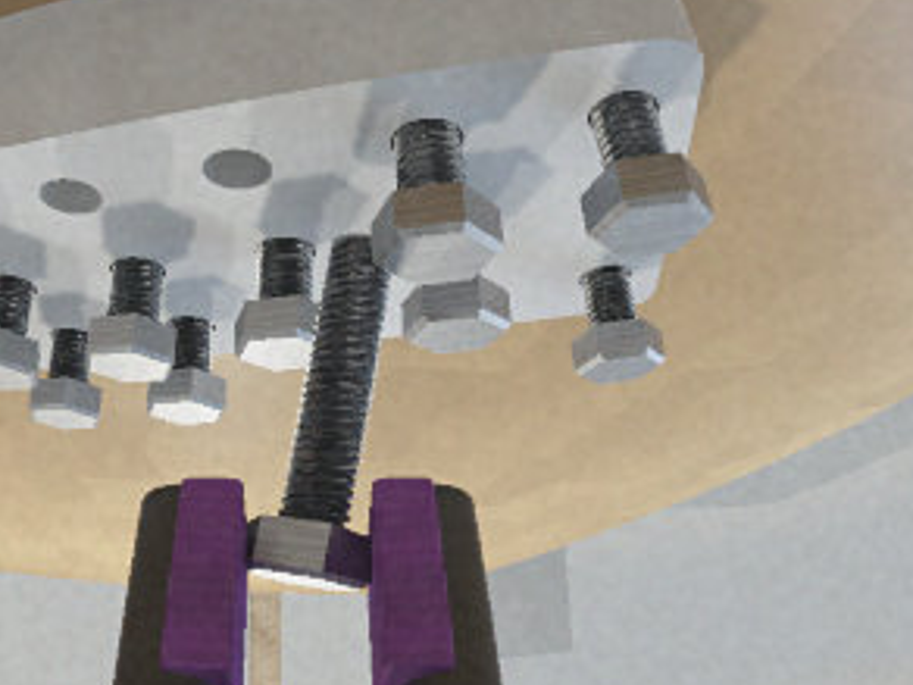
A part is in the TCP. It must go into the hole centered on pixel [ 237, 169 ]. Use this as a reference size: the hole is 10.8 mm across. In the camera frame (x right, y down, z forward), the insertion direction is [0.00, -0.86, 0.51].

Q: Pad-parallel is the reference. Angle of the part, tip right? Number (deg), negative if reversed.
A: +10.6
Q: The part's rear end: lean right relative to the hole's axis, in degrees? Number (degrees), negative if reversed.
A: -10.6
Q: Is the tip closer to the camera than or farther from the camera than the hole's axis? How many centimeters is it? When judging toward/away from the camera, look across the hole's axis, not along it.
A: farther, 0.4 cm
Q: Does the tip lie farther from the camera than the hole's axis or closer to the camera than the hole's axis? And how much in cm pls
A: farther, 0.4 cm
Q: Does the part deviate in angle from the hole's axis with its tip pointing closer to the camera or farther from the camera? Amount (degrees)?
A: closer, 1.7°
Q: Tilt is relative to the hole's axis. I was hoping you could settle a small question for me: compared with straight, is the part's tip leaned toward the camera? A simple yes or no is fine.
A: Yes
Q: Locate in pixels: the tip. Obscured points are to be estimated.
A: [363, 248]
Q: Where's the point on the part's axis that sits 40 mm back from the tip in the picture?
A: [315, 513]
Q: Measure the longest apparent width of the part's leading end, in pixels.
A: 64 px
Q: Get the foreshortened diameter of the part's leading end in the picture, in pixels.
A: 30 px
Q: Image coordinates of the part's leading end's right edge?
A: [395, 253]
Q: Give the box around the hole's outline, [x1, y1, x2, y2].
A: [201, 149, 272, 189]
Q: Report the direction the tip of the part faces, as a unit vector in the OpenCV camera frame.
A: [0.18, -0.86, 0.47]
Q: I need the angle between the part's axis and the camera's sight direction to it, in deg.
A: 62.2°
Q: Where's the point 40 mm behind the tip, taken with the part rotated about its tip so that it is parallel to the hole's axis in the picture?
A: [371, 516]
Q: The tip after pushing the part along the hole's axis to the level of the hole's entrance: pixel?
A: [360, 185]
